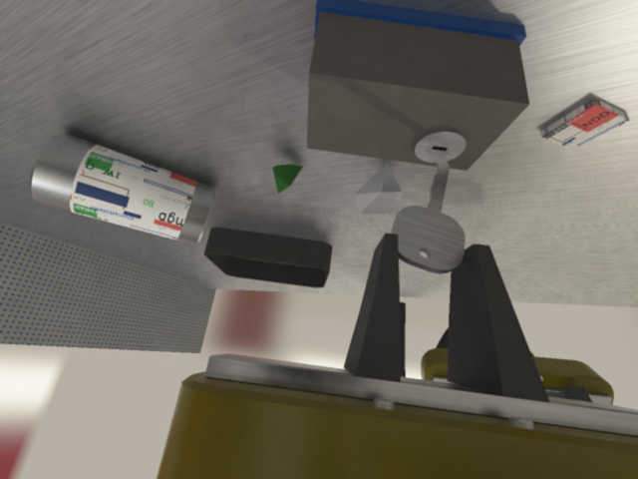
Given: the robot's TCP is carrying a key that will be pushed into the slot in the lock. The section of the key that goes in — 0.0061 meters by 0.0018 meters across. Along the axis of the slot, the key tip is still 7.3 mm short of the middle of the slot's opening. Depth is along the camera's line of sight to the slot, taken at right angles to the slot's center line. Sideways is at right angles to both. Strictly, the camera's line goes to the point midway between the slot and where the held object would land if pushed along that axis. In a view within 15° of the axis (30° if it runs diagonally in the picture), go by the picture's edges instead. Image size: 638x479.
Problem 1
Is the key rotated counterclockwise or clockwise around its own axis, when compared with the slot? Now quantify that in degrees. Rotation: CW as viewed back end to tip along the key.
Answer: Unclear from this view: probably between 23 degrees clockwise and 6 degrees counterclockwise. A closer look or another angle would help.

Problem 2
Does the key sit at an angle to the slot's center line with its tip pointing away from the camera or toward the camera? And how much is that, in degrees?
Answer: 19 degrees away

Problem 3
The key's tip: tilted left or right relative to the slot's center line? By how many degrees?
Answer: 8 degrees right

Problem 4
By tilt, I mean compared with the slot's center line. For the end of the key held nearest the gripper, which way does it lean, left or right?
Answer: left

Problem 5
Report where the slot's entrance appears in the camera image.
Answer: [439, 148]

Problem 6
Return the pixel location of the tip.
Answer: [443, 161]

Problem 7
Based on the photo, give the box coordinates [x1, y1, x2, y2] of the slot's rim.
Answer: [431, 145, 448, 151]

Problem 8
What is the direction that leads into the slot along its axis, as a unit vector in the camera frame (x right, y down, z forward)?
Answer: [0.12, -0.93, 0.35]

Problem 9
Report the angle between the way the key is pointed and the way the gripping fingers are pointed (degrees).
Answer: 20

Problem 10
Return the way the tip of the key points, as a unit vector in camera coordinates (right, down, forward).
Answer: [0.36, -0.76, 0.54]

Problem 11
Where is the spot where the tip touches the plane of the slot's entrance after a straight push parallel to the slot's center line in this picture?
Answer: [442, 148]
